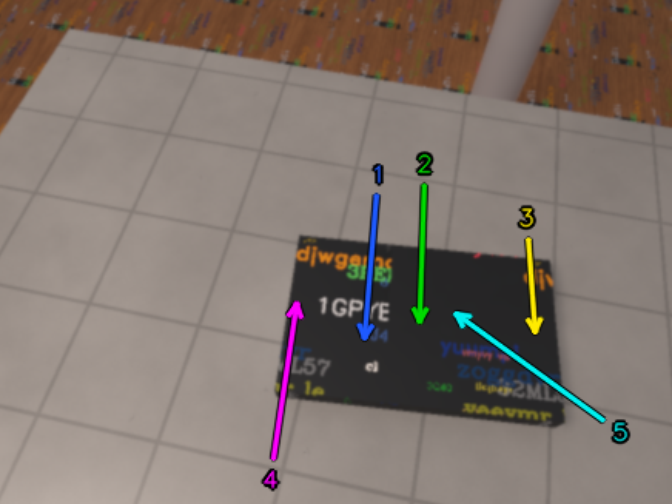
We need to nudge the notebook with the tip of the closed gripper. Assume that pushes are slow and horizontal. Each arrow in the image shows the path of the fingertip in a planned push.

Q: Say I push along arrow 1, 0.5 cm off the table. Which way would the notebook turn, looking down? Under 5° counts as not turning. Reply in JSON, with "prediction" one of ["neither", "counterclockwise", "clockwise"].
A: {"prediction": "counterclockwise"}

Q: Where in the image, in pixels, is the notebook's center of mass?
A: [419, 325]

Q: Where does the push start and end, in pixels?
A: From [376, 195] to [364, 337]
